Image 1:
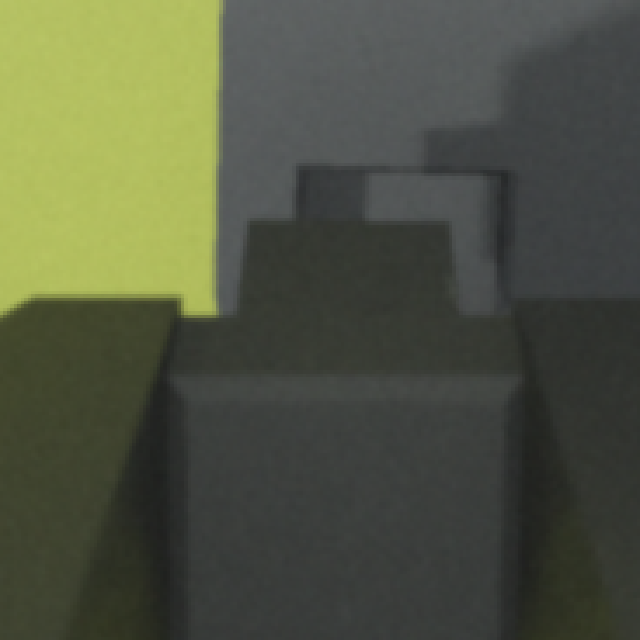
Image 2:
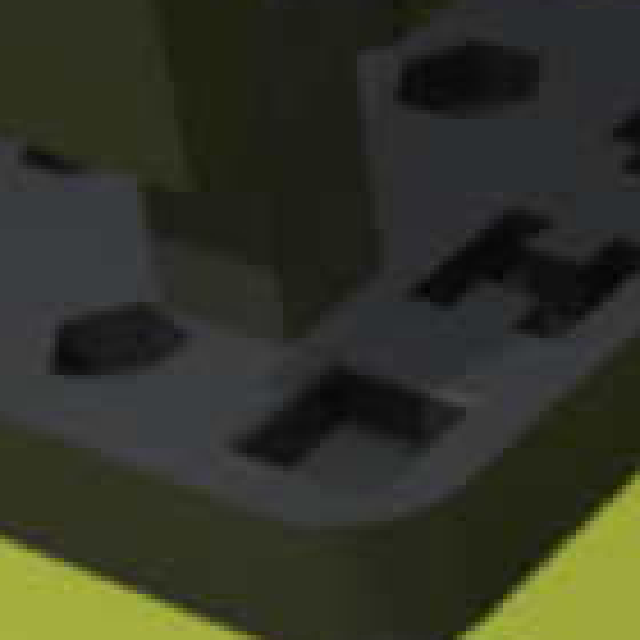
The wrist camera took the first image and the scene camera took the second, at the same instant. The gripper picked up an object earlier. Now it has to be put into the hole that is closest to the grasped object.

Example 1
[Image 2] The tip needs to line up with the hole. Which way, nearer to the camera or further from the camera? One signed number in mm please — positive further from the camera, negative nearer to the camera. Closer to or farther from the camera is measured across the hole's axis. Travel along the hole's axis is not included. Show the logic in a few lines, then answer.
Image 2: tip at (273, 288), hole at (352, 424)
Image 1: tip at (347, 313), hole at (402, 271)
Let g be the gap along the axis, d the offset away from image 2's camera, and s the offset to the right in image 2
s ≈ -4.8 mm
In image 2 it looks 11.8 mm out along the axis: 0.83 g + 0.56 d + 0.01 s = 11.8
In image 1 it looks 2.5 mm out along the axis: 0.37 g - 0.57 d + 0.73 s = 2.5
Solving: g = 14.9 mm, d = -0.9 mm
So: 0.9
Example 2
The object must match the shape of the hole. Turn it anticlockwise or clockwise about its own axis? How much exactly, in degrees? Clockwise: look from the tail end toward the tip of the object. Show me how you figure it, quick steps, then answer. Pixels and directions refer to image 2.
Across its tip, its midline runs from (211, 270) to (336, 307)
Matched to the hole, that would run from (212, 269) to (335, 308)
So it's rolled about 1° anticlockwise
So: 1° clockwise
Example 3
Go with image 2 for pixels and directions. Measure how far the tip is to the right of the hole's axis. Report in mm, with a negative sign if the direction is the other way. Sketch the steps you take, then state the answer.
Tip at (273, 288), hole at (352, 424)
Gap along the axis ≈ 14.9 mm
Pushed straight in, it lands at (296, 438)
Its miss has a component of 57.6 px to the left
Scale that way ≈ 11.97 px/mm
Offset = 57.6 / 11.97 = 4.8 mm
So: -4.8
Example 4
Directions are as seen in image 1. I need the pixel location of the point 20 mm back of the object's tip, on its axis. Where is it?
(346, 452)
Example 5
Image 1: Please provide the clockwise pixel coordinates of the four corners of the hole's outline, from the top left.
(304, 173), (508, 179), (497, 366), (298, 361)
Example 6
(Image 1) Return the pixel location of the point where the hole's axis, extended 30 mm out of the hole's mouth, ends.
(412, 461)
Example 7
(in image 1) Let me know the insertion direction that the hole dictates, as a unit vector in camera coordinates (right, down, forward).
[-0.06, -0.24, 0.97]
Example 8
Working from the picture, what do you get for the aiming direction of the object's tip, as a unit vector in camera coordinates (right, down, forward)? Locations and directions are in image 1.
[-0.06, -0.24, 0.97]
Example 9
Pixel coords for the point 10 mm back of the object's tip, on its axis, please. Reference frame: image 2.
(256, 183)
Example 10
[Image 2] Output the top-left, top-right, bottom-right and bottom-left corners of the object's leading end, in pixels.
(161, 308), (259, 232), (383, 268), (287, 348)
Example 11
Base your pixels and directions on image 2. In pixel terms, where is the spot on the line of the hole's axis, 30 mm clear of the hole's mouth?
(307, 113)
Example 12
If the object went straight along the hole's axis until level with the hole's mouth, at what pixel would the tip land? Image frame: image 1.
(348, 232)
